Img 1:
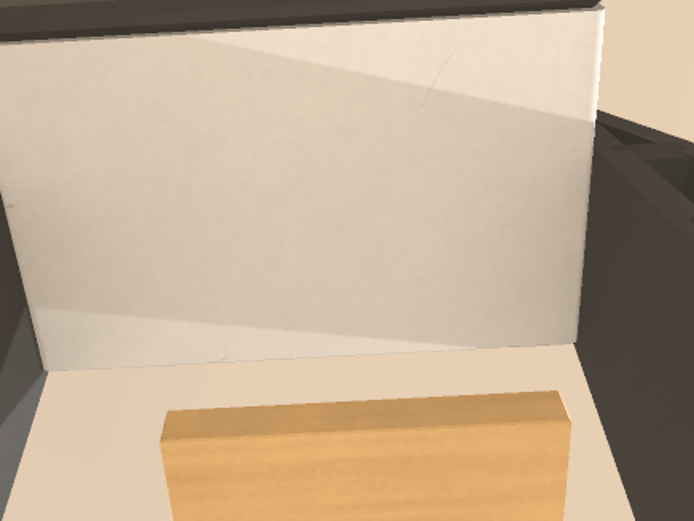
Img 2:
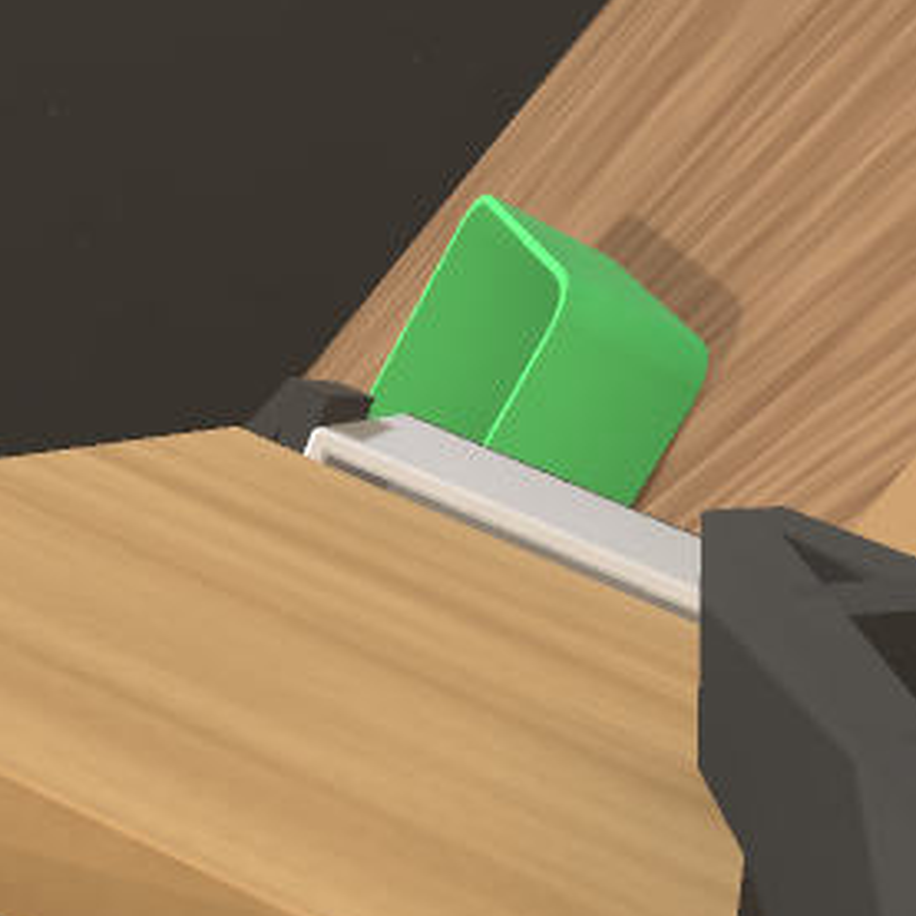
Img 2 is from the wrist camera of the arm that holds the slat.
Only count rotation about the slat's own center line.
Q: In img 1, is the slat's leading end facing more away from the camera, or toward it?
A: Toward

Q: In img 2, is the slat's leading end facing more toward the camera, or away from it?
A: Away

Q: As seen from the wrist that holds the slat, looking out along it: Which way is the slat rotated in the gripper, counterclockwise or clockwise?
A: Clockwise

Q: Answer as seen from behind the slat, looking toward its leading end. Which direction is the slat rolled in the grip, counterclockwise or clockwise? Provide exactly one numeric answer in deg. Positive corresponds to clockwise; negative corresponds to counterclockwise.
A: +26
